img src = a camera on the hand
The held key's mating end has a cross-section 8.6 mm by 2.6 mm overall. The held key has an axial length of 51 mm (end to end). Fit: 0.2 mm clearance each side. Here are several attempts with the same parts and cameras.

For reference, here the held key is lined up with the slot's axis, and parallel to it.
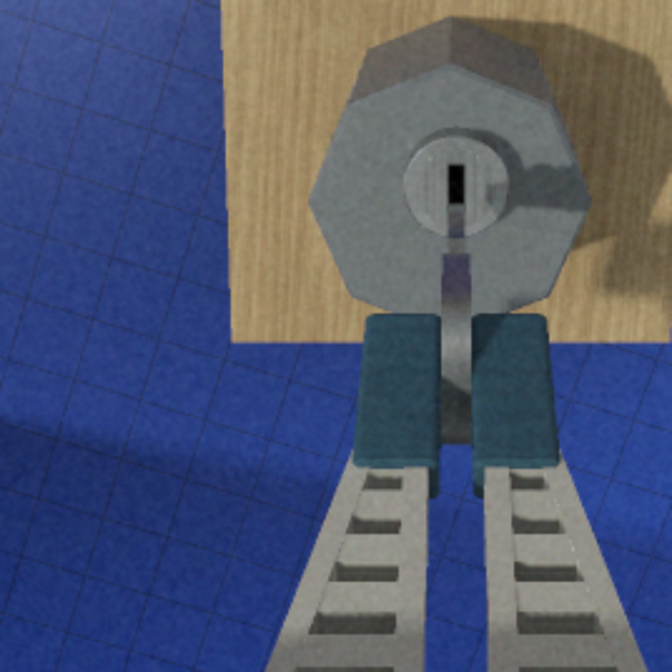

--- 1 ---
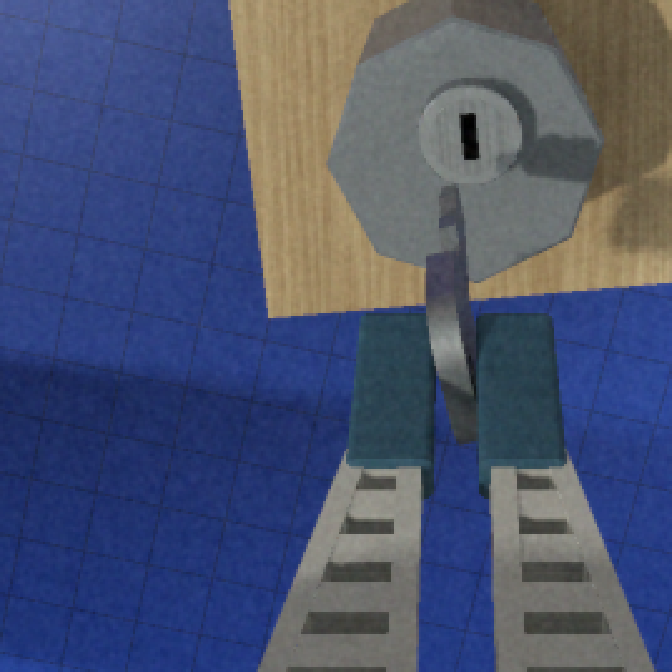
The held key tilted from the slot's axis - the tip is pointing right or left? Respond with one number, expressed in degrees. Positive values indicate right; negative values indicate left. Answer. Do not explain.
-1

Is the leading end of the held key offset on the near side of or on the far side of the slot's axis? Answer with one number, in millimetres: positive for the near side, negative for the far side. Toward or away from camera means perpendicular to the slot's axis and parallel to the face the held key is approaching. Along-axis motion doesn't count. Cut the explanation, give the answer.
-5

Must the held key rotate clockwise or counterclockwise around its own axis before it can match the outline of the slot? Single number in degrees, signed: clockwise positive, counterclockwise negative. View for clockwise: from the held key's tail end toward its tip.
7

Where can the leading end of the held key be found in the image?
[451, 192]

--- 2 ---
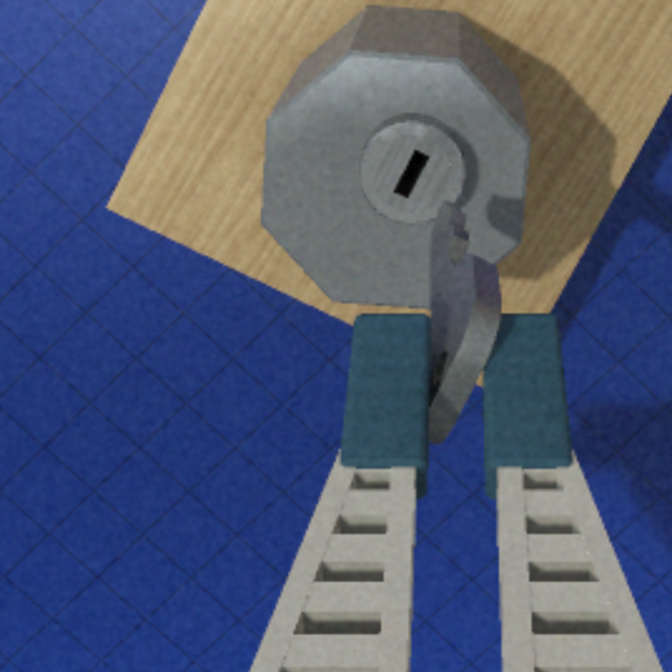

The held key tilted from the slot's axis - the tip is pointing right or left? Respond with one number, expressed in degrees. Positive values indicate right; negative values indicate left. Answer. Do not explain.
-1

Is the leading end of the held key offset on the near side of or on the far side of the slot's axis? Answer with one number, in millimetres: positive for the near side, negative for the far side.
-2

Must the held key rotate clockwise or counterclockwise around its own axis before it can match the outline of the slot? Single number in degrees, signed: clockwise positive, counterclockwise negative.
1

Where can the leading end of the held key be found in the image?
[448, 209]

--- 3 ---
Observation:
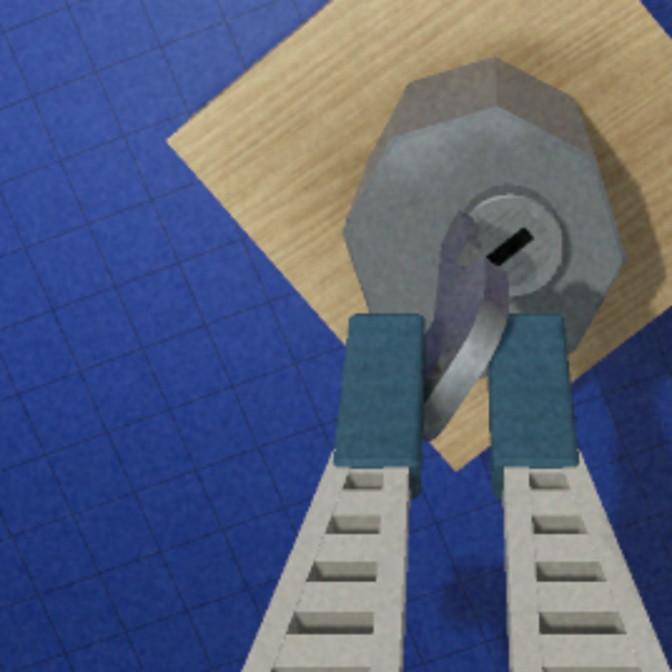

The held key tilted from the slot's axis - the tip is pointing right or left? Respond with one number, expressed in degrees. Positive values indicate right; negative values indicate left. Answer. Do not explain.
0

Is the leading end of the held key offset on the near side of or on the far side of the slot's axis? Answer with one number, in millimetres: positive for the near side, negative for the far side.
9

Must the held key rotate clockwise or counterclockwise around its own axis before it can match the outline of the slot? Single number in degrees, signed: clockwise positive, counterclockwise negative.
18

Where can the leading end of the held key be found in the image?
[462, 220]
